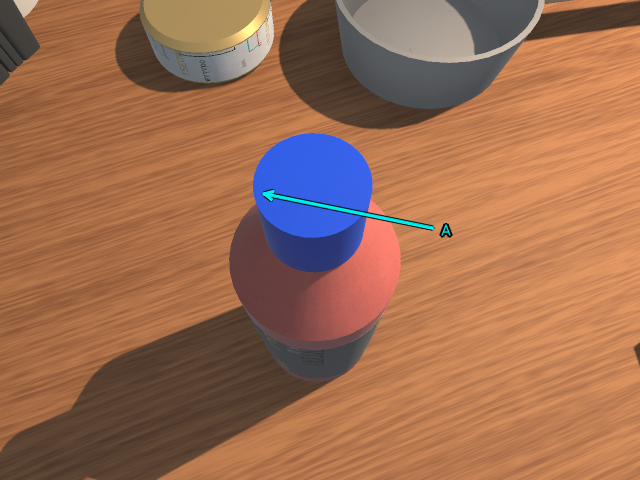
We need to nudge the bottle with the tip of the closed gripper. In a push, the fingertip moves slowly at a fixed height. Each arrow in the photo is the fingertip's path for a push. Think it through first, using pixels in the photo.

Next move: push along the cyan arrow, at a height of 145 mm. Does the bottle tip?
Center of mass: [316, 293]
Path: [432, 228] to [264, 193]
The push is 145 mm up, and the edge of the base is 28 mm past the center of mass.
Tipping takes table friction over about 0.2, and most tables have more.
Answer: Yes.
